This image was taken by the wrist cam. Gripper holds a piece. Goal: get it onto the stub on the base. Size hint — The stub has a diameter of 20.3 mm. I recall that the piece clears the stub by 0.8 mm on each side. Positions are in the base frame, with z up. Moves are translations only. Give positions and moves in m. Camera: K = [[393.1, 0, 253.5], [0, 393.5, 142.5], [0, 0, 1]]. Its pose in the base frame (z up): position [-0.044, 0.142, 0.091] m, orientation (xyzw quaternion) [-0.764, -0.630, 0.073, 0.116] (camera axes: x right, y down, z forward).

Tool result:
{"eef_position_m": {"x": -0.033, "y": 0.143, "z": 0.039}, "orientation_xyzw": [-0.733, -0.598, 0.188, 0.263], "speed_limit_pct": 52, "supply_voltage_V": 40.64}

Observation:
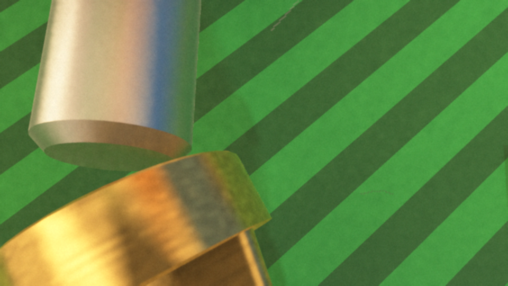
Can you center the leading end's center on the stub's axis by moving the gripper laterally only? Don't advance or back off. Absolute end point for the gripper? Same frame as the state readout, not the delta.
{"x": -0.034, "y": 0.139, "z": 0.036}
